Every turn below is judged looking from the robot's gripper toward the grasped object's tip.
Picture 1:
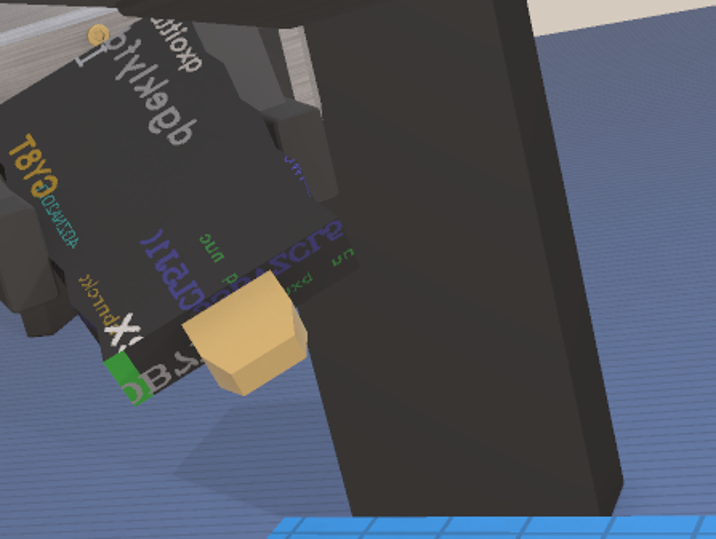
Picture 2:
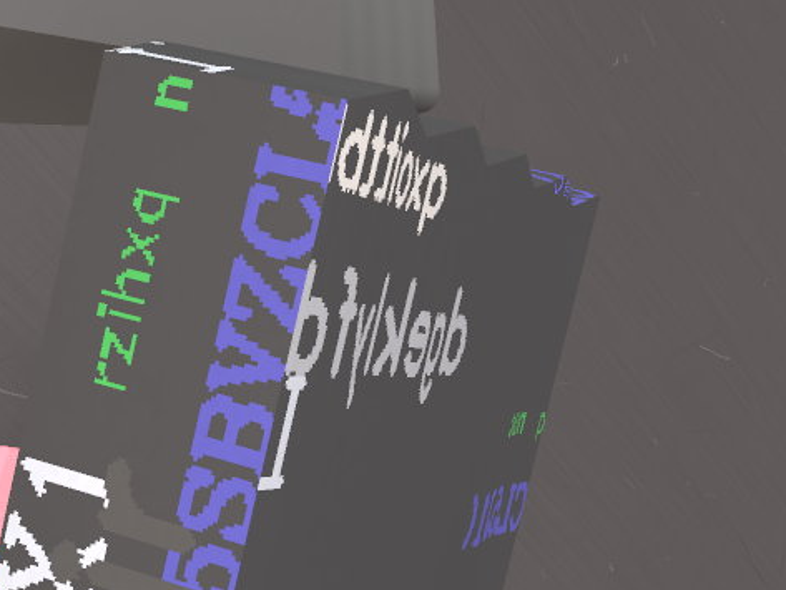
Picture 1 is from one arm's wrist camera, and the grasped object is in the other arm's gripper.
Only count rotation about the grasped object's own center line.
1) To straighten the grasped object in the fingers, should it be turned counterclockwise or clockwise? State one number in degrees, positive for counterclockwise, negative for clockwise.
+18
